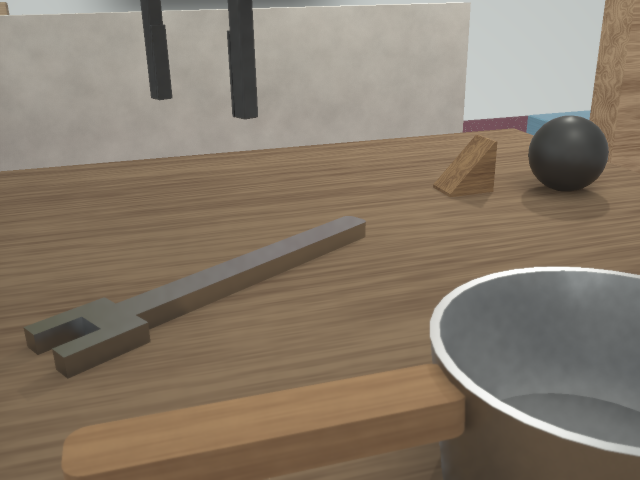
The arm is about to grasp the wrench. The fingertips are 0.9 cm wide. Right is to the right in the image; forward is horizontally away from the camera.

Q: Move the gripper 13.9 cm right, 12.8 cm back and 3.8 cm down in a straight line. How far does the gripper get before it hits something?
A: All the way
